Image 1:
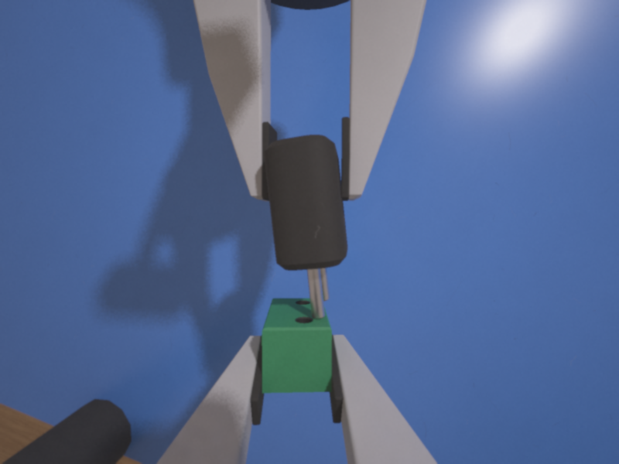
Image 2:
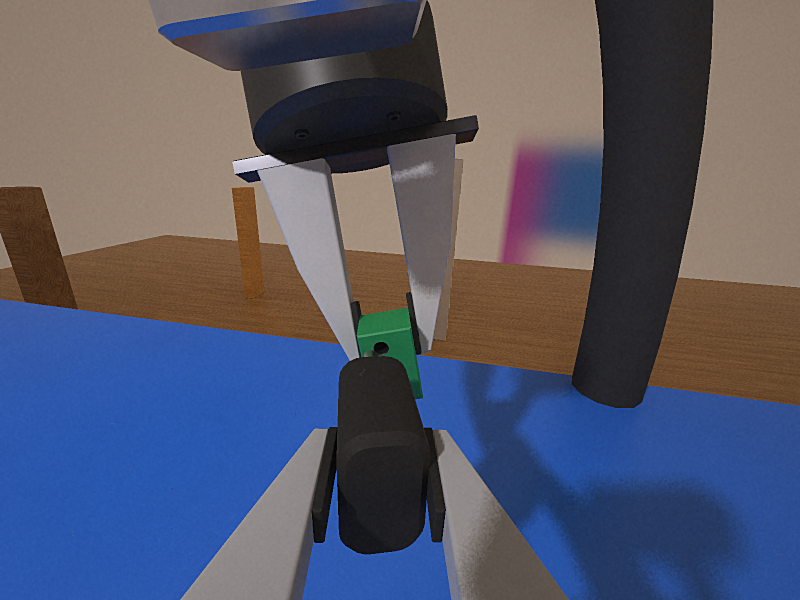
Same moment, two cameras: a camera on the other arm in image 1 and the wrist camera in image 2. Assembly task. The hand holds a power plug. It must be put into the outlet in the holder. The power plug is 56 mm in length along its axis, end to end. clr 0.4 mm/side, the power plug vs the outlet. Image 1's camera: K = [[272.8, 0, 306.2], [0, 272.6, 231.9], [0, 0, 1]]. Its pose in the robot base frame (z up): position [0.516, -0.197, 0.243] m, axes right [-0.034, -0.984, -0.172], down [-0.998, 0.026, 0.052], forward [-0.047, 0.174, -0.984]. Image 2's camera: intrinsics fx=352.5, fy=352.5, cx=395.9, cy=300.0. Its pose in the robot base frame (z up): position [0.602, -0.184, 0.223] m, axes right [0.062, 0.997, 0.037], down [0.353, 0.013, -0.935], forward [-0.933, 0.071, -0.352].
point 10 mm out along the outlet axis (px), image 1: (303, 282)
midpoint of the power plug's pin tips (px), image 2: (369, 375)
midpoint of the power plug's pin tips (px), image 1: (321, 307)
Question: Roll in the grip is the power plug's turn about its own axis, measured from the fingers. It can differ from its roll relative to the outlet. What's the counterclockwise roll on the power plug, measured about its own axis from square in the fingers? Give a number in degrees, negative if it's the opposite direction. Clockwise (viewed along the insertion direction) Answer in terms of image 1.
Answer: 0
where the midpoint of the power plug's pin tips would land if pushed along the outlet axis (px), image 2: (369, 375)
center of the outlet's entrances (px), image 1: (303, 310)
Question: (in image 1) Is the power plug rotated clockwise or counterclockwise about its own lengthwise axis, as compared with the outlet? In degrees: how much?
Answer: clockwise, 12°
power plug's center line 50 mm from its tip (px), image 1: (306, 169)
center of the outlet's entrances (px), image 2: (385, 369)
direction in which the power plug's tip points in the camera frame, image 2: [-0.14, -0.35, 0.93]
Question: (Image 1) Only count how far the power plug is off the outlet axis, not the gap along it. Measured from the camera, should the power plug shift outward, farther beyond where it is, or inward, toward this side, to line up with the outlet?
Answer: Inward
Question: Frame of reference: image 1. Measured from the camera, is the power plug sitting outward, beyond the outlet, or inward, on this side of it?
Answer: Outward
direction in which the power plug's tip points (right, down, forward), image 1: [0.11, 0.99, 0.04]
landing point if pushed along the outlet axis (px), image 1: (321, 309)
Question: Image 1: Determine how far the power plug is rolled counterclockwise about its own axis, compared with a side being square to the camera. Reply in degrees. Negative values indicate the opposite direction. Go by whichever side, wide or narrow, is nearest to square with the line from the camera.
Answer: -8
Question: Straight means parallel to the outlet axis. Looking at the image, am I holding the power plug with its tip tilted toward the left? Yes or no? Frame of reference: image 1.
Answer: No
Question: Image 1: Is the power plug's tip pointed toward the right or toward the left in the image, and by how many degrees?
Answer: Toward the right, 6°
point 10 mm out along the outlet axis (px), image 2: (385, 384)
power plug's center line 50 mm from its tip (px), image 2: (381, 481)
